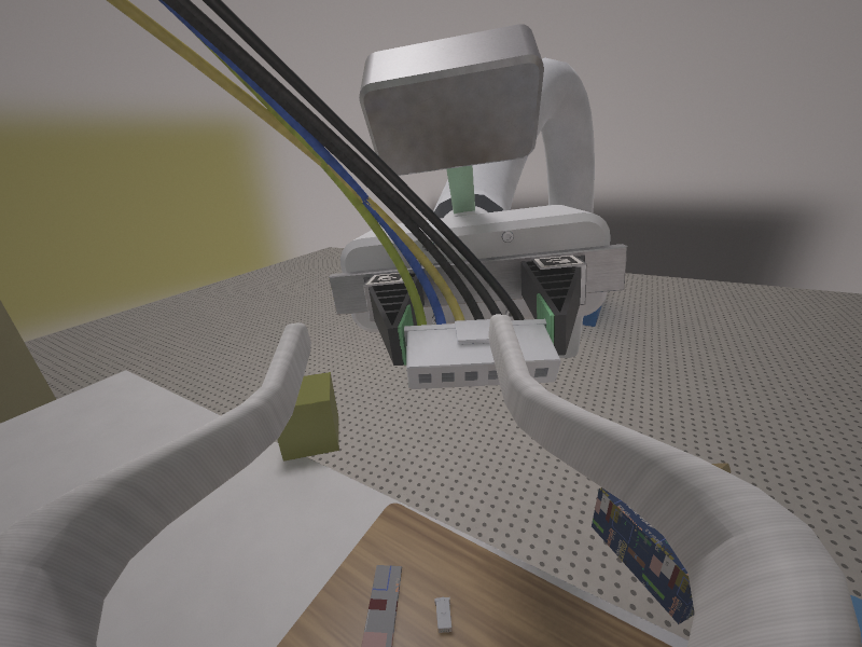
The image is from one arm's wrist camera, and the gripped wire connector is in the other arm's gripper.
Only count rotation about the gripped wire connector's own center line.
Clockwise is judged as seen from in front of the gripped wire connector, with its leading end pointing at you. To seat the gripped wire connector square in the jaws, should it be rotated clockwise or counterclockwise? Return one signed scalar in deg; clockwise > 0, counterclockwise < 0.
-6
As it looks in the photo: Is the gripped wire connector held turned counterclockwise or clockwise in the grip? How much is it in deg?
Clockwise, 6°
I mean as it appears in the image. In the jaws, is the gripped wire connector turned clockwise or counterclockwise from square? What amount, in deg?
Clockwise, 6°
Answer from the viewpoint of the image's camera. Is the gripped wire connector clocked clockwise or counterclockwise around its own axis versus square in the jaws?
Clockwise
